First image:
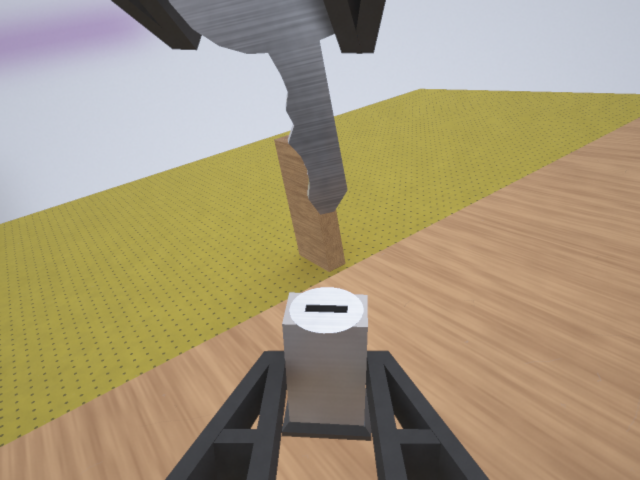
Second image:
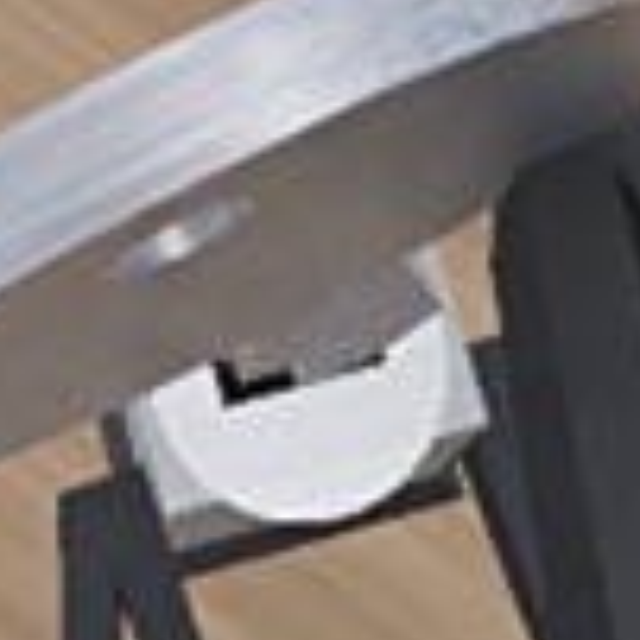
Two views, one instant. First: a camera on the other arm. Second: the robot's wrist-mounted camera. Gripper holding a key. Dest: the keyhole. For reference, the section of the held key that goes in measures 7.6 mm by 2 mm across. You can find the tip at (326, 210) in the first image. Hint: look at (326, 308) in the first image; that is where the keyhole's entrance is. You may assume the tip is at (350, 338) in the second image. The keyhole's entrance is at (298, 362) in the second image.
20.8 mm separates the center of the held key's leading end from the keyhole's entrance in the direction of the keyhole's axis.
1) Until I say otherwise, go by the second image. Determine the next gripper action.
Tilt the key's tail end 9.9° right and 2.9° up in the image, pivoting on its tip. Twist it 10.5° clockwise, as seen from its tail end. Shift the key 0.9 mm left and 1.7 mm up in the image. Then push it straight in.

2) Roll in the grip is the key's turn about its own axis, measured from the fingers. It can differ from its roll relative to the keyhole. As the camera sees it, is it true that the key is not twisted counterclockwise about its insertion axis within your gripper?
No
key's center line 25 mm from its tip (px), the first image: (290, 42)
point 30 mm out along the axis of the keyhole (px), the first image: (323, 150)
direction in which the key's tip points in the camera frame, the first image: [0.20, 0.86, 0.47]
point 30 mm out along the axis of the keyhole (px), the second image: (342, 255)
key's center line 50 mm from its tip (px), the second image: (127, 162)
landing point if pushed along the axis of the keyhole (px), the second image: (319, 400)
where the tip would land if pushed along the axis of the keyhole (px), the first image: (328, 315)

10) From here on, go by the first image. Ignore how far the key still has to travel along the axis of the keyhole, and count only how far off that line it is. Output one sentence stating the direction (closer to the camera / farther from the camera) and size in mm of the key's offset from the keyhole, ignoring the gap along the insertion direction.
The key is 1.9 mm closer to the camera.

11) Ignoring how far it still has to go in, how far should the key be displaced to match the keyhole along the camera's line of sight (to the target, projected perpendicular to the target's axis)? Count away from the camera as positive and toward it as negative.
+1.9 mm
